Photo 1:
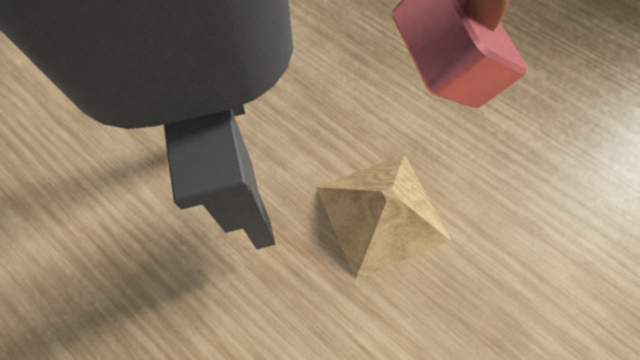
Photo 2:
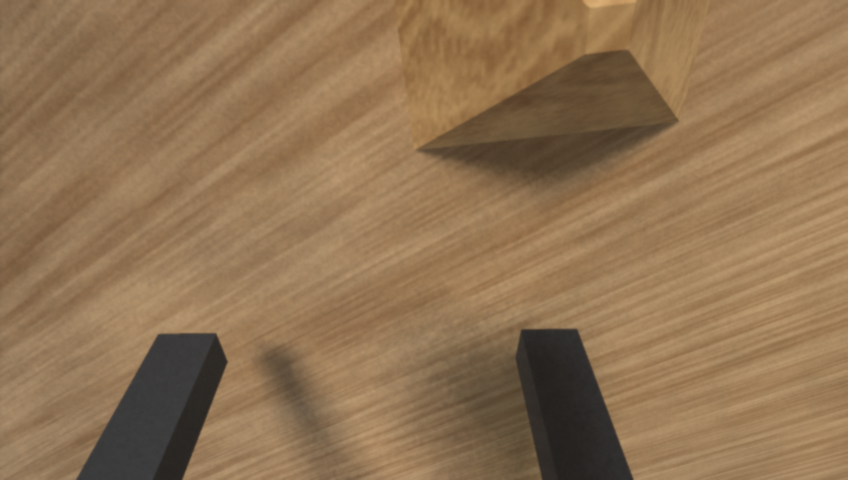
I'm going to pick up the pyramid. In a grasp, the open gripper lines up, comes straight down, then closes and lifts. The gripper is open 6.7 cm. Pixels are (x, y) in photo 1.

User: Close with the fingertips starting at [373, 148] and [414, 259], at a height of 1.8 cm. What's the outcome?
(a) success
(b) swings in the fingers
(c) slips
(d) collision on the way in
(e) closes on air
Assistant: c
